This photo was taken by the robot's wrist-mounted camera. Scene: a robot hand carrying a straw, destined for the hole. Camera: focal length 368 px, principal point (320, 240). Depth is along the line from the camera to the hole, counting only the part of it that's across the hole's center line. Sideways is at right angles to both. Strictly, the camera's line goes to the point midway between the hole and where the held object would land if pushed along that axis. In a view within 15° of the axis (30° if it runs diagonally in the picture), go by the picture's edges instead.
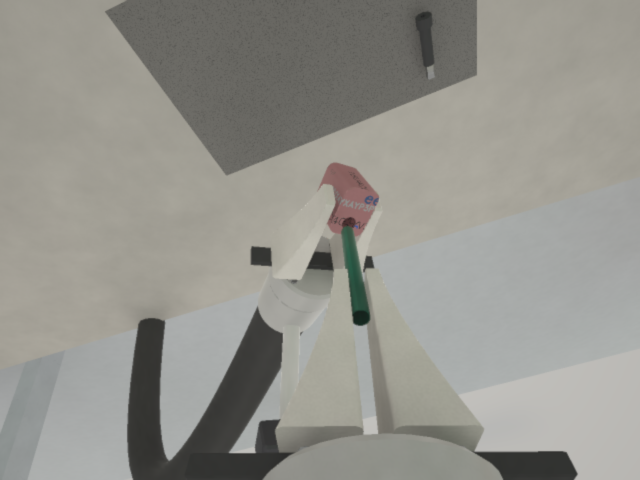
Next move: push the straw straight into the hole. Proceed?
No. Tilt the straw's tail end 8° to the right and 19° further from the camera, pivoting on its tip. Shift the straw 3 mm to the right and 3 mm further from the camera. Then slide it straight in.
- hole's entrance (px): (348, 223)
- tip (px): (347, 232)
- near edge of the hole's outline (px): (345, 218)
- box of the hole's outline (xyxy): [341, 217, 355, 229]
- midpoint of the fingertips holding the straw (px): (355, 281)
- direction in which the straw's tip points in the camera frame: [0.01, -0.39, 0.92]
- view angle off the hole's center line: 39°
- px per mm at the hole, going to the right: 1.7
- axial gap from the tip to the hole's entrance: 10 mm
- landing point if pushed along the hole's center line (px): (341, 223)
